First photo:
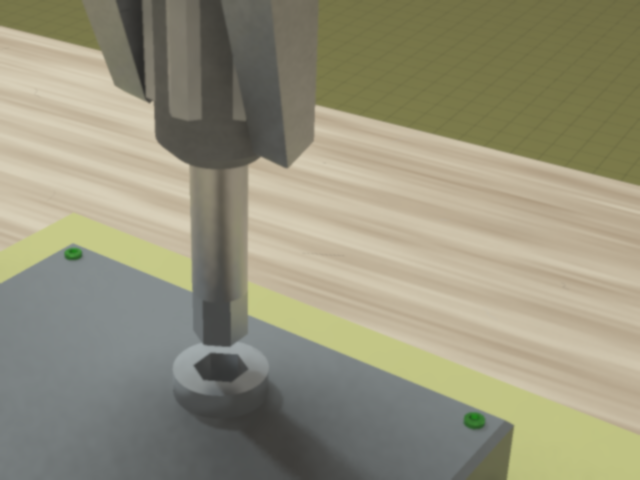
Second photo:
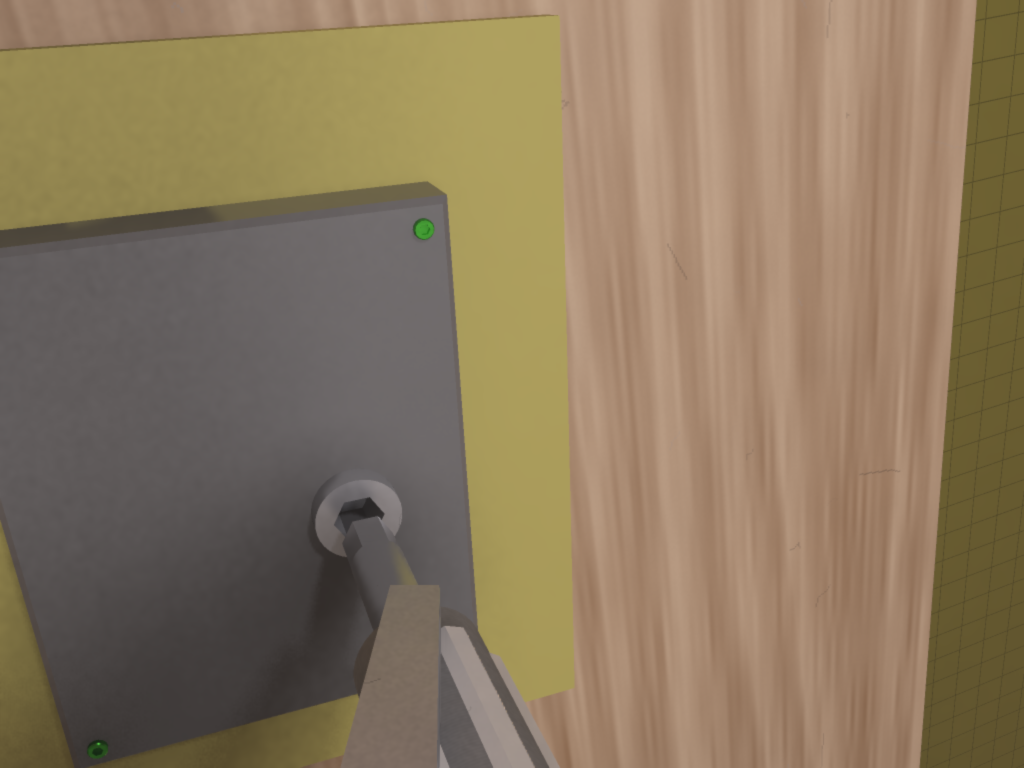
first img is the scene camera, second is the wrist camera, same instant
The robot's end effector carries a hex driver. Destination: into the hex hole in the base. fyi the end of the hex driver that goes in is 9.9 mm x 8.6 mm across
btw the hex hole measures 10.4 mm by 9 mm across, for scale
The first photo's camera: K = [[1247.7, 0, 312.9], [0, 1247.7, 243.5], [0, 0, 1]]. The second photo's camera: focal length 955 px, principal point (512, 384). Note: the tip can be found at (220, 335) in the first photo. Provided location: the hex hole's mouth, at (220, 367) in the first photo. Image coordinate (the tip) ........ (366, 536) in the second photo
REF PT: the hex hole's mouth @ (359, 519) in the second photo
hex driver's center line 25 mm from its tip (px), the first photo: (219, 213)
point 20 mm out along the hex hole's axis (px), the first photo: (220, 273)
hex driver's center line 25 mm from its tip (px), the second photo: (397, 609)
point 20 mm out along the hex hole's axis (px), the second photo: (381, 572)
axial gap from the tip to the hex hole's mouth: 7.0 mm
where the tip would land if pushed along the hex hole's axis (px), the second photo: (359, 518)
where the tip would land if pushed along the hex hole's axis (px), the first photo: (220, 366)
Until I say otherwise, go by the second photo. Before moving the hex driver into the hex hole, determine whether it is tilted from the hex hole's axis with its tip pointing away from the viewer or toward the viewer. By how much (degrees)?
0°
